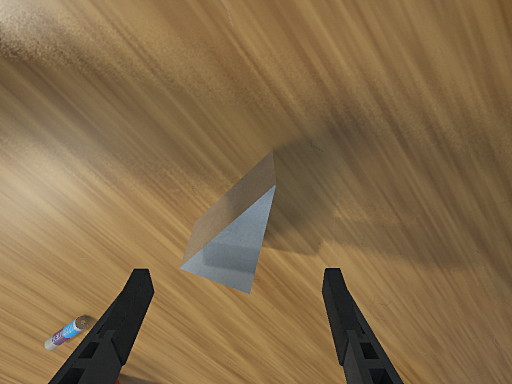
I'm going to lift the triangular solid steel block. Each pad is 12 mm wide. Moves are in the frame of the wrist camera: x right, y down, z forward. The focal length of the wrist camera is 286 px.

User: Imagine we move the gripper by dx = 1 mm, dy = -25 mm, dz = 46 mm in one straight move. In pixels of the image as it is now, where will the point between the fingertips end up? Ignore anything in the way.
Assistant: (243, 212)

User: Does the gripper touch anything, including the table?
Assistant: No

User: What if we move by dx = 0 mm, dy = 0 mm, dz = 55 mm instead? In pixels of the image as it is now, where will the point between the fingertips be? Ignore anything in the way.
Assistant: (243, 252)

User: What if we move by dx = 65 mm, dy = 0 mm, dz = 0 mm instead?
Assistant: (392, 280)
